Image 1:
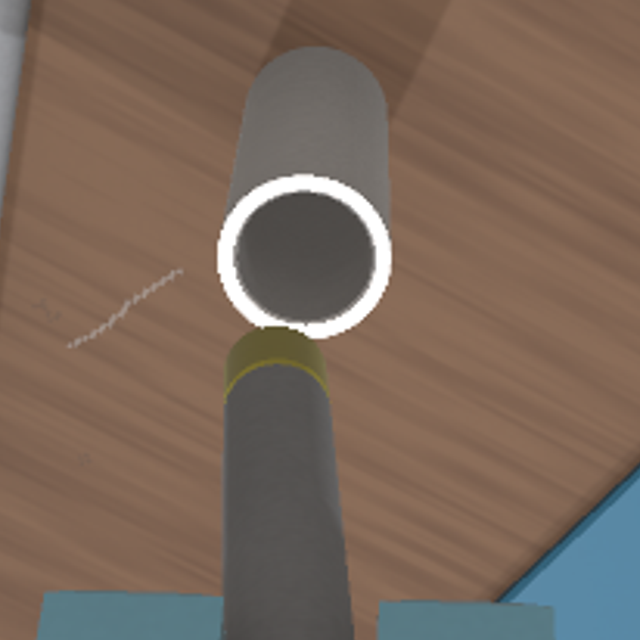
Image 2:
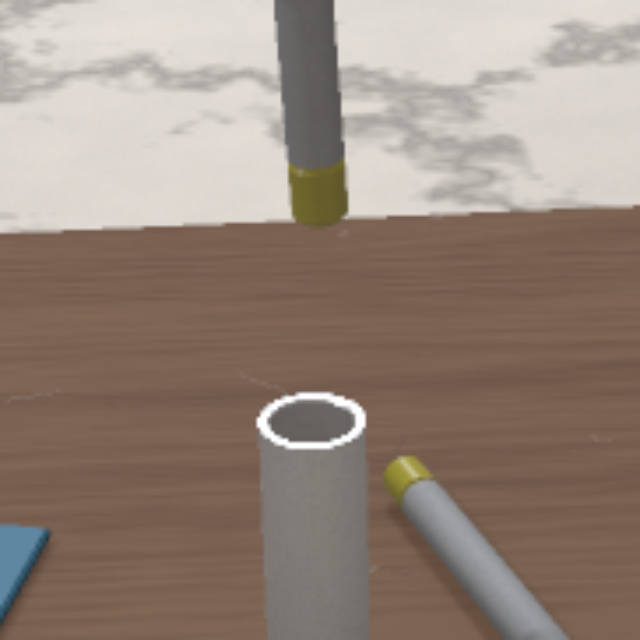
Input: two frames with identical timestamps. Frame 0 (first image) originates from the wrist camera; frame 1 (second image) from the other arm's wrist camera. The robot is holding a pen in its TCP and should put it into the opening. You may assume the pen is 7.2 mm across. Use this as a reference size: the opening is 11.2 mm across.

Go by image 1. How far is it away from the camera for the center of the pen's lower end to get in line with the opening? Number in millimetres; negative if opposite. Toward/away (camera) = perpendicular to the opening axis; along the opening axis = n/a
1.3
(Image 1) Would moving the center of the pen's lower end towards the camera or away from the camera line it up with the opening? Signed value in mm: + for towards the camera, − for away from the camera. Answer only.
-1.3
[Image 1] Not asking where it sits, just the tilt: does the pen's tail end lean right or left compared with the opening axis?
Right
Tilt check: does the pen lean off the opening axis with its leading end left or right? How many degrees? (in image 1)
3° left
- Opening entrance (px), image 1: (304, 258)
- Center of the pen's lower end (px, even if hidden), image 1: (275, 368)
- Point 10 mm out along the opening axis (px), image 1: (301, 297)
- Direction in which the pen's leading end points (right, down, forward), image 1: [-0.13, -0.33, 0.93]
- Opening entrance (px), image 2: (312, 420)
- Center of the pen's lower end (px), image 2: (320, 218)
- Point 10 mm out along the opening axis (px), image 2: (309, 353)
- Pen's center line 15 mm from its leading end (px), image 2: (312, 109)
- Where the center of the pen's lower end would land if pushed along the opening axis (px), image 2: (326, 422)
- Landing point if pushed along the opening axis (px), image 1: (288, 242)
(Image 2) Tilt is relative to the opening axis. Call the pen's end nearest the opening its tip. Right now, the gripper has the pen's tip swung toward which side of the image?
Right
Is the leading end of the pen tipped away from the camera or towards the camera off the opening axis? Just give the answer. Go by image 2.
Away
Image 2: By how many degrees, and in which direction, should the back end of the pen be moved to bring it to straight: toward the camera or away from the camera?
2°, away from the camera
